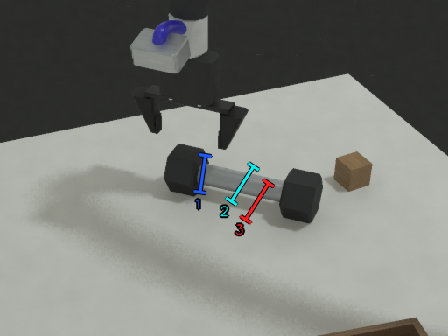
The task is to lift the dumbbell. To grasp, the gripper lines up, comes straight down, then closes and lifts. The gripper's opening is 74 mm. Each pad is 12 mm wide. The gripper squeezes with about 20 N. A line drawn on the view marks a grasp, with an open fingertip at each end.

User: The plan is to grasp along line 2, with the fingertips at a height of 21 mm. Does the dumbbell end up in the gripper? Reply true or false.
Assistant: true
